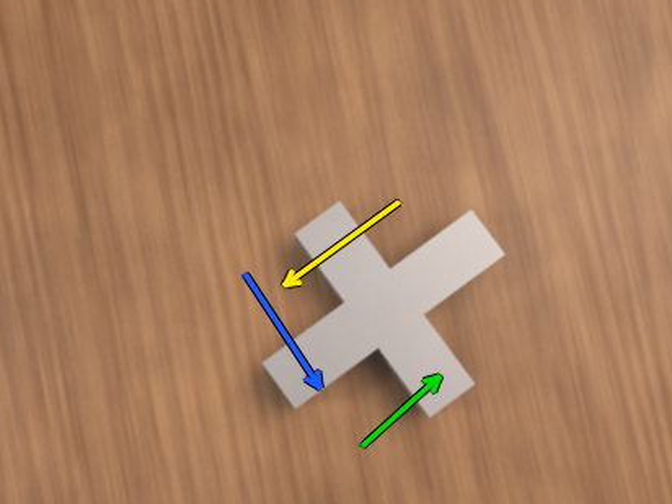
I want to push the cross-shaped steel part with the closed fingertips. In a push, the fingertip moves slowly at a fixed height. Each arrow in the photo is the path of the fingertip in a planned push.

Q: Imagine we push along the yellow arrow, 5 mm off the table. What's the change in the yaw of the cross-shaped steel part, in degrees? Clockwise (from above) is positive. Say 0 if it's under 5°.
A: -49
